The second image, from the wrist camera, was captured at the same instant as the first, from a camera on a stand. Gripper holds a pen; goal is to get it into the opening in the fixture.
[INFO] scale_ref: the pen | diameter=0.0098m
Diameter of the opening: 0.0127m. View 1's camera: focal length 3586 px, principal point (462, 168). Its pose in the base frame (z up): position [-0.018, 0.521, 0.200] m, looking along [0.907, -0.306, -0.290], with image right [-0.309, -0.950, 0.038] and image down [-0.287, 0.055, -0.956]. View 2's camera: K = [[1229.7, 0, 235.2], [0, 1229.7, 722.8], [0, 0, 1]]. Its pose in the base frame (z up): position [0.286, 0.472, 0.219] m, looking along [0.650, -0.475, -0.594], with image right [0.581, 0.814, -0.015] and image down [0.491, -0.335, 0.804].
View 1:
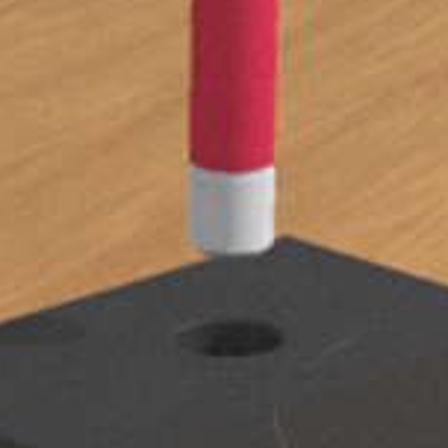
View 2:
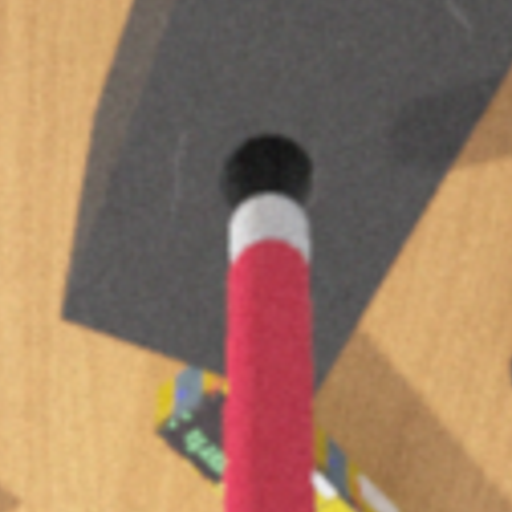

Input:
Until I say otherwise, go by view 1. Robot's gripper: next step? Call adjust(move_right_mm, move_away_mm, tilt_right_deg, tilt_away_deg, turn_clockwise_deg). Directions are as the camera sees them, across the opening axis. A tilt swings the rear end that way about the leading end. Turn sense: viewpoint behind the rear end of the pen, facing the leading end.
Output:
adjust(0.0, 0.0, 0, 0, 0)
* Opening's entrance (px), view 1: (227, 336)
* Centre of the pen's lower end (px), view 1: (229, 247)
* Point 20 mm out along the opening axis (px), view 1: (231, 171)
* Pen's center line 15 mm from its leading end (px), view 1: (232, 122)
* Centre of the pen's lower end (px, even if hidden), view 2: (269, 226)
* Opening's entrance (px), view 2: (269, 181)
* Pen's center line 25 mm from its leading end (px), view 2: (269, 345)
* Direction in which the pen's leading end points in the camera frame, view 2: [0.02, -0.81, 0.59]
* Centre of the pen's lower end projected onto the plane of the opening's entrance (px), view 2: (269, 181)
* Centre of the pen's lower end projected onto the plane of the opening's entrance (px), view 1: (227, 336)
